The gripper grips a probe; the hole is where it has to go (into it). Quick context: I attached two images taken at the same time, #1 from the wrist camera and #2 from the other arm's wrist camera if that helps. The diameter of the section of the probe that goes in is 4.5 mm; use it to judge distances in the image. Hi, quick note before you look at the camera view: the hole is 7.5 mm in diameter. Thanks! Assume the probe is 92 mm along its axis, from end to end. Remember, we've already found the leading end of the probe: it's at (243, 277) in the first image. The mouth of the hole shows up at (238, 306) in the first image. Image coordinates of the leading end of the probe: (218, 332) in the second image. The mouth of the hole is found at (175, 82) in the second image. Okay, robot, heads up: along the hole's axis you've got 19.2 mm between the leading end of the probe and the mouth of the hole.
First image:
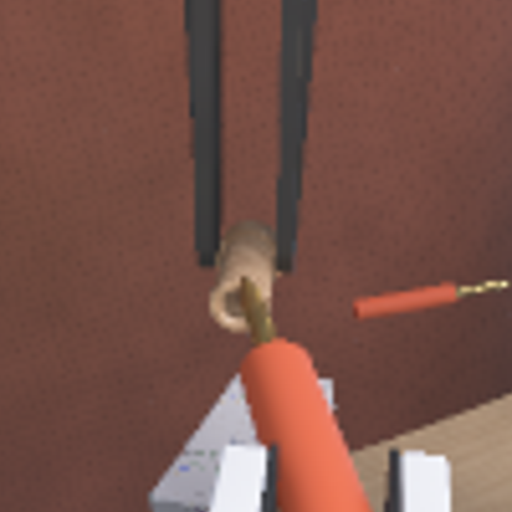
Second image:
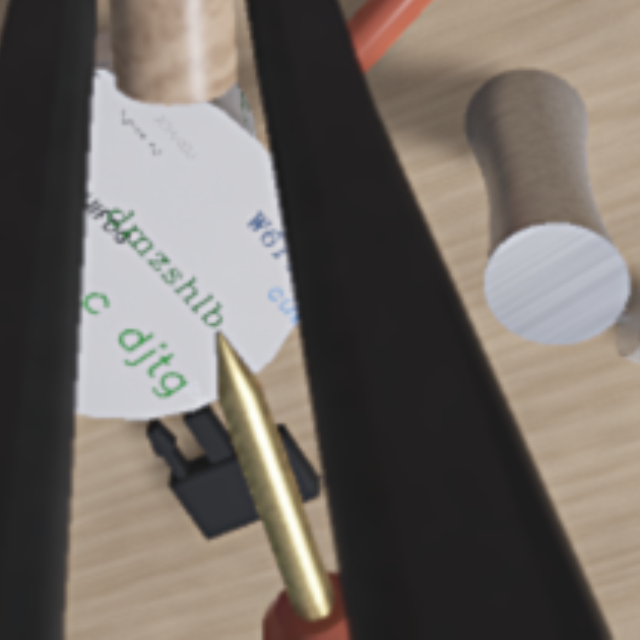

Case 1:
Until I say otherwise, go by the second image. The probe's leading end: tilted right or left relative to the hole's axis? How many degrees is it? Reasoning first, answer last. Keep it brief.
Leading end at (218, 332)
30 mm back along its center line: (304, 574)
If it were straight, that would be at (231, 593)
The difference has a component of 74.0 px right
At about 9.78 px/mm, that's 74.0 / 9.78 = 7.6 mm
Its tail end leans asin(7.6 / 30) = 15° that way, so its leading end points left
So: left, 15 degrees
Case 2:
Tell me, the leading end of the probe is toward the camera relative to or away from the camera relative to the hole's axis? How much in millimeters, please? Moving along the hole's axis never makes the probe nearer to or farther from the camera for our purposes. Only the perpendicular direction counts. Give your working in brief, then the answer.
The second image: leading end at (218, 332), hole at (175, 82)
The first image: leading end at (243, 277), hole at (238, 306)
Let g be the gap along the axis, d the offset away from the second image's camera, and s the offset to the right in the second image
s ≈ 3.0 mm
In the second image it looks 24.2 mm out along the axis: 0.92 g - 0.38 d = 24.2
In the first image it looks -6.1 mm out along the axis: 0.47 g + 0.87 d - 0.17 s = -6.1
Solving: g = 19.3 mm, d = -16.9 mm
So: toward, 16.9 mm
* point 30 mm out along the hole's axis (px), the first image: (221, 374)
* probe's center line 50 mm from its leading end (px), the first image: (291, 417)
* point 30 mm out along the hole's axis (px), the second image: (189, 337)
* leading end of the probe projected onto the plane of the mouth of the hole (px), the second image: (209, 150)
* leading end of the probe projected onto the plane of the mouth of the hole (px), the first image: (252, 238)
